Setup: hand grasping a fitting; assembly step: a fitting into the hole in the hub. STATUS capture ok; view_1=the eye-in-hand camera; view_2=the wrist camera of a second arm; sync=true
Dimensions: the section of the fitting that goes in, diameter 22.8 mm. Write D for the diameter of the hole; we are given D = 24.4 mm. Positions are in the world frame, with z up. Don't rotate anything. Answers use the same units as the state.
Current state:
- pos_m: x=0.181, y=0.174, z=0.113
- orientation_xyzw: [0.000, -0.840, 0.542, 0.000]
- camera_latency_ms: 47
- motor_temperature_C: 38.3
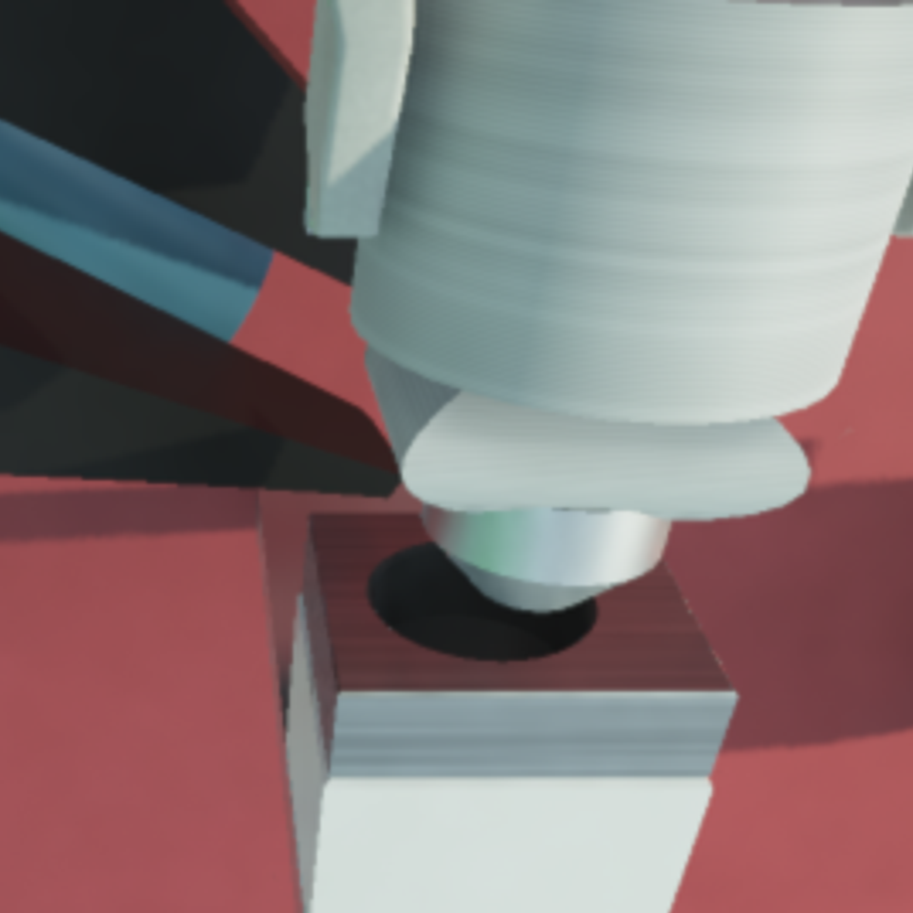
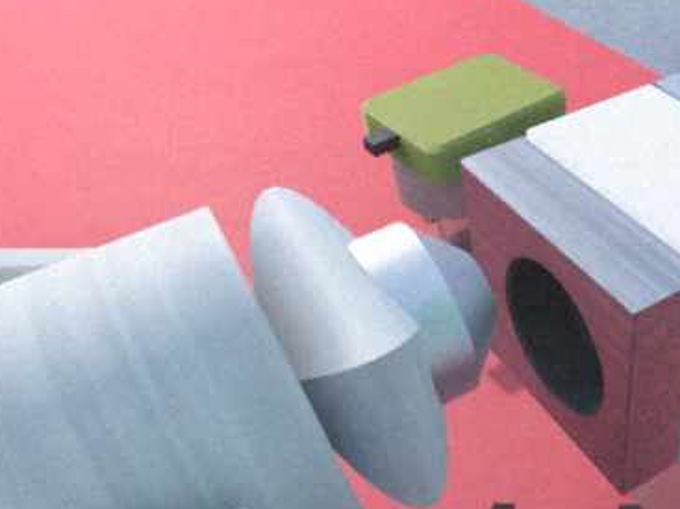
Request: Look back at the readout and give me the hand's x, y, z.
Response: x=0.181, y=0.174, z=0.113
